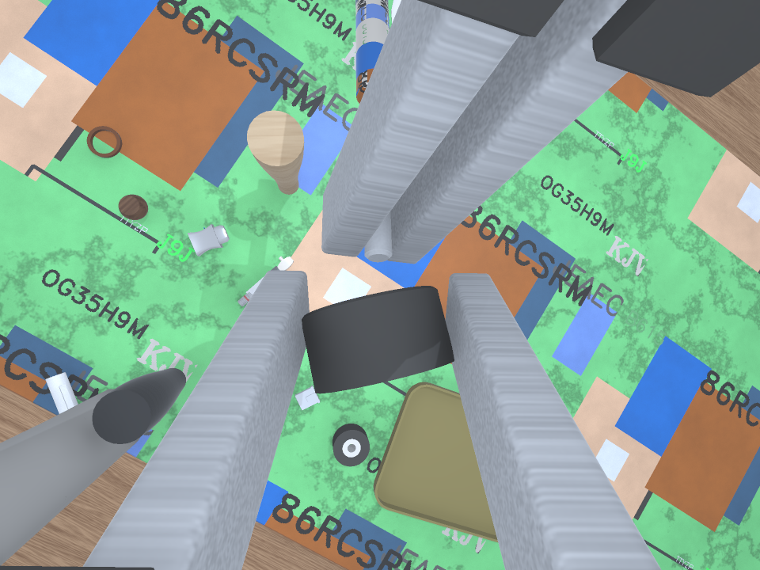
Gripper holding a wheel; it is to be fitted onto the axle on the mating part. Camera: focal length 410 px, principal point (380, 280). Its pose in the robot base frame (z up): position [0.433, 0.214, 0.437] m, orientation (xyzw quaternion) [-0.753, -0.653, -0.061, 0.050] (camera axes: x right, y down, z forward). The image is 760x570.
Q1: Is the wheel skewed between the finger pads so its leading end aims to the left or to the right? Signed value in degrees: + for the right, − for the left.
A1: -14

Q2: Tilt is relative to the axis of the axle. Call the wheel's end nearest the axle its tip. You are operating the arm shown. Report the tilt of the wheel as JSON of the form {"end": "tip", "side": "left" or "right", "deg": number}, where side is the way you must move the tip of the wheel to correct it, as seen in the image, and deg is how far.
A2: {"end": "tip", "side": "right", "deg": 12}

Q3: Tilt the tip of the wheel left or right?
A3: Right

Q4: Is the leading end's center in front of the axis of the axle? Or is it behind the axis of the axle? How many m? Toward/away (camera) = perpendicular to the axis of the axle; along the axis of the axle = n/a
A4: In front, 0.0007 m

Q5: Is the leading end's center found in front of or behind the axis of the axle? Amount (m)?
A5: In front, 0.0007 m

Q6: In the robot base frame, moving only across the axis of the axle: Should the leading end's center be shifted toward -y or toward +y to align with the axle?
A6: +y

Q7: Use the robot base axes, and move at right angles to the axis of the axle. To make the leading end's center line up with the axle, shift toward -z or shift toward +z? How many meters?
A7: -z, 0.0002 m

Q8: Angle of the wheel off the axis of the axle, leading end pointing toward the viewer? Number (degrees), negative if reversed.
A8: 11

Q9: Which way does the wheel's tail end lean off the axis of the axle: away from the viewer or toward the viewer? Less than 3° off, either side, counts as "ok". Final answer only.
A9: Away

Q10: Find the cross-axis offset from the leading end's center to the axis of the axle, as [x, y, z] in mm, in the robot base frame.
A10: [0.6, 2.8, -0.2]
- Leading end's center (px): (369, 303)
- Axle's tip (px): (378, 258)
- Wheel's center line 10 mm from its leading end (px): (377, 339)
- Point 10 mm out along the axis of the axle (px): (379, 291)
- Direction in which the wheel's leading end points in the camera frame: [-0.22, -0.96, 0.15]
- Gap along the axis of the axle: 0.0135 m
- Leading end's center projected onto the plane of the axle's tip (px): (368, 257)
